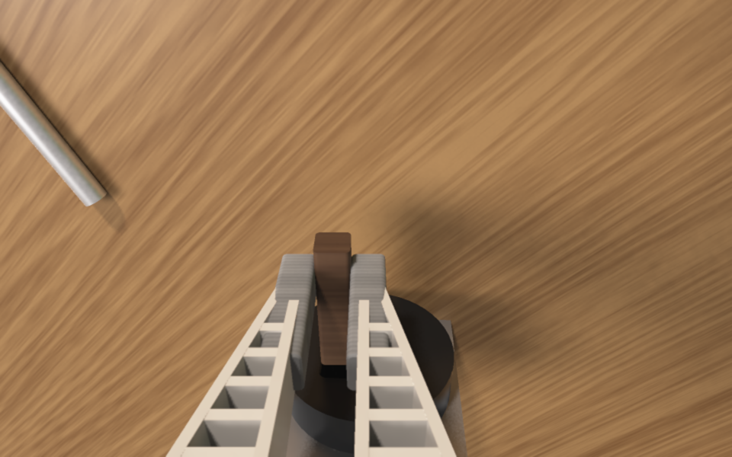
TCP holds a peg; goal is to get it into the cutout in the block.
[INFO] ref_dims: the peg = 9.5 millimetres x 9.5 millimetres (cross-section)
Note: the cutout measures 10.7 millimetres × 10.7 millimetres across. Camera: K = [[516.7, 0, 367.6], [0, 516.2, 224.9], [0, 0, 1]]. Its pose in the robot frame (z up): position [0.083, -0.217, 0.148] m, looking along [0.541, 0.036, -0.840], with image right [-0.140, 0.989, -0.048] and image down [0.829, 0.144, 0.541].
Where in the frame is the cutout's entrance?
(339, 363)
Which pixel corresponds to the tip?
(337, 352)
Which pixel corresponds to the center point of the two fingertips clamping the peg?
(334, 269)
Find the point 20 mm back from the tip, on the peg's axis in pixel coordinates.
(335, 302)
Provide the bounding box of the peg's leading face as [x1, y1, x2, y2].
[320, 341, 353, 364]
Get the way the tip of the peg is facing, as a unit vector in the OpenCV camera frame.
[0.00, 0.84, 0.54]
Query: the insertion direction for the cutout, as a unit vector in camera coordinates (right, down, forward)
[0.00, 0.84, 0.54]
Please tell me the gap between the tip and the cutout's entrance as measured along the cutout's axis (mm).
4
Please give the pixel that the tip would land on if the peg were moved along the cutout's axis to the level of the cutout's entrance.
(338, 360)
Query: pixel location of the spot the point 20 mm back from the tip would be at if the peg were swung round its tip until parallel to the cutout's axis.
(335, 302)
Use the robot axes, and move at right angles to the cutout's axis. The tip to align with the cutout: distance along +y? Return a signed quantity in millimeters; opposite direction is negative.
0
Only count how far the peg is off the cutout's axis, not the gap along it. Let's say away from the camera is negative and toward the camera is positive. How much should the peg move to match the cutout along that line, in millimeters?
+1 mm
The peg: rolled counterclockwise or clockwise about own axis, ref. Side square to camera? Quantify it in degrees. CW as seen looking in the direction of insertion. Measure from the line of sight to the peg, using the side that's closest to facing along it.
5 degrees clockwise
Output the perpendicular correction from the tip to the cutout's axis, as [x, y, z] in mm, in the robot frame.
[-0.1, 0.5, 1.0]
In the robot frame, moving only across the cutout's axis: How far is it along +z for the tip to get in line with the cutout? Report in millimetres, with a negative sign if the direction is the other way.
1
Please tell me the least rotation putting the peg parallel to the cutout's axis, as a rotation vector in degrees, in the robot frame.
[0, 0, 0]
